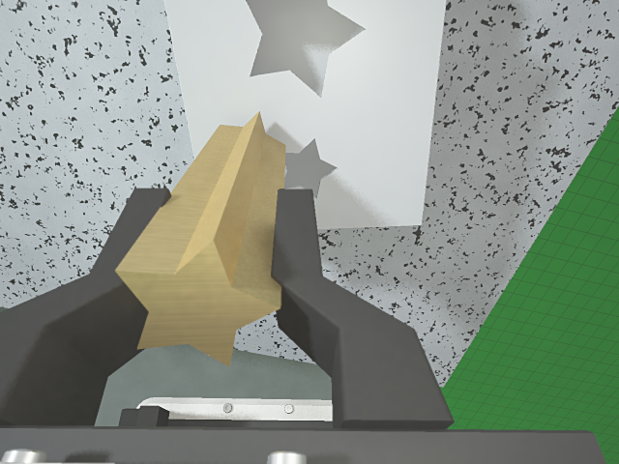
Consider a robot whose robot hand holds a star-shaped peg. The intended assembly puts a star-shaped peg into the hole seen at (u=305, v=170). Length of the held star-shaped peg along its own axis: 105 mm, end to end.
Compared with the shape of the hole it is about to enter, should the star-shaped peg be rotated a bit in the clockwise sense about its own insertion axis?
No
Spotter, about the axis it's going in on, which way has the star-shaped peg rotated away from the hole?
Clockwise
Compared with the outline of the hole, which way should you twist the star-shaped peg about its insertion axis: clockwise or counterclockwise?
Twist it counterclockwise.
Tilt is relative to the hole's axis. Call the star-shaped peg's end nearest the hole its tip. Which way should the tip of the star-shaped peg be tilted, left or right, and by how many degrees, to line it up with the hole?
Right, 2.0 degrees
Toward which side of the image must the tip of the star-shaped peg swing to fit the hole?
Right
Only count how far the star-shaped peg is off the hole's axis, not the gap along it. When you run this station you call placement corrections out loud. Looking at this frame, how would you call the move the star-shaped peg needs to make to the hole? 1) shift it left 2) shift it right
2
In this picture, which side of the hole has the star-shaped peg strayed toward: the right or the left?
It has strayed toward the left.
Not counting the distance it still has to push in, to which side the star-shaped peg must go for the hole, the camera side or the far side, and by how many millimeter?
To the far side, 7.3 mm.
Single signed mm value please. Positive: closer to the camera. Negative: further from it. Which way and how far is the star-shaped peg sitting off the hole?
7.3
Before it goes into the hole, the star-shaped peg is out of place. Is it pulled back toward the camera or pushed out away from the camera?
Pulled back
